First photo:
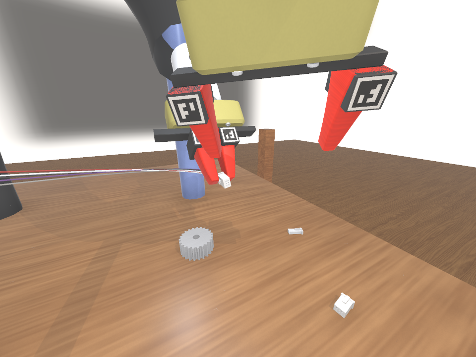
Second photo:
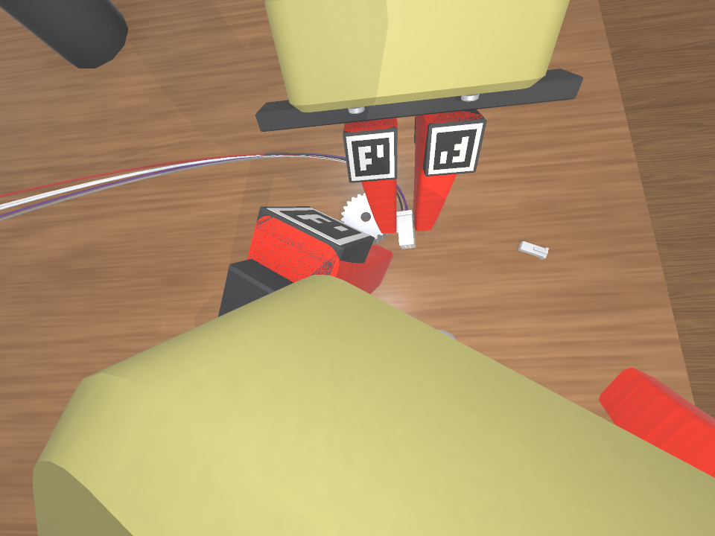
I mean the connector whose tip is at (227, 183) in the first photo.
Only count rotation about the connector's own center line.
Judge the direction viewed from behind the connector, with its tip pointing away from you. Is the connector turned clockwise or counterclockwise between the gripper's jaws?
clockwise
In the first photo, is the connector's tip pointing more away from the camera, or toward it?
toward
